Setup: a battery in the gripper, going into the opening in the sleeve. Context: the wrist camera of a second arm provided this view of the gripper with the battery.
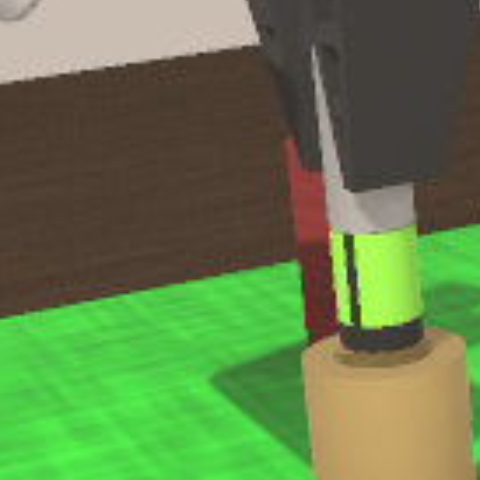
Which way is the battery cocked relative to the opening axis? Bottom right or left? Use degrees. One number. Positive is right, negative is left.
0
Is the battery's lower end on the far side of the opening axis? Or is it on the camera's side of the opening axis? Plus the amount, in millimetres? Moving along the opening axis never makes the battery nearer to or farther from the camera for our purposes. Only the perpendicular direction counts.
0.0 mm
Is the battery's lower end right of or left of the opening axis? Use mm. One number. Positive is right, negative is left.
0.0
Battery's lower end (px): (382, 340)
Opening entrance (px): (383, 351)
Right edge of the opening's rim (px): (426, 347)
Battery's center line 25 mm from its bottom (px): (369, 195)
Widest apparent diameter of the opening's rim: 87 px
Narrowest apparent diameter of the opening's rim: 28 px
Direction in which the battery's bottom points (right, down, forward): [0.08, 0.90, 0.42]
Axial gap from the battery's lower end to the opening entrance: 2.0 mm
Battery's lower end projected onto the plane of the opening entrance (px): (383, 351)
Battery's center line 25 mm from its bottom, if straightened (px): (369, 195)
